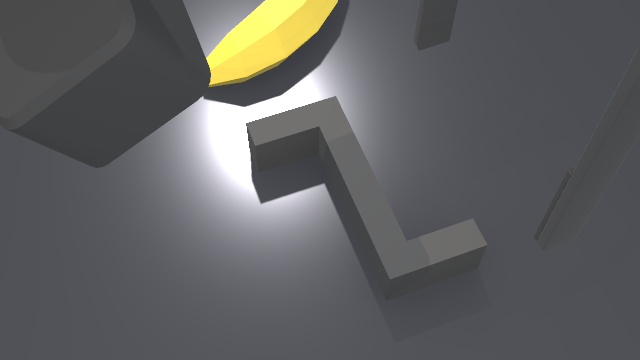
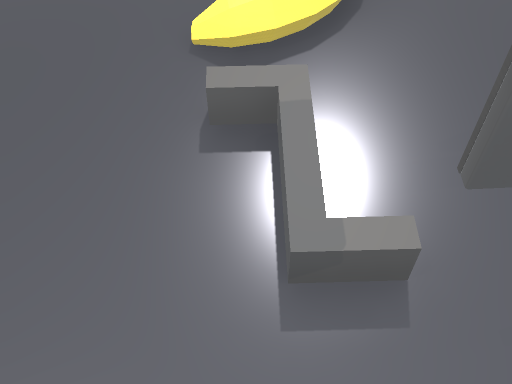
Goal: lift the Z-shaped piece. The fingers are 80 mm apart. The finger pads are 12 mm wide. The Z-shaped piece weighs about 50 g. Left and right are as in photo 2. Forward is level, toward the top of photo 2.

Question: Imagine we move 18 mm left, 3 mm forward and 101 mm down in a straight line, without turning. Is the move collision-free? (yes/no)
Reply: no
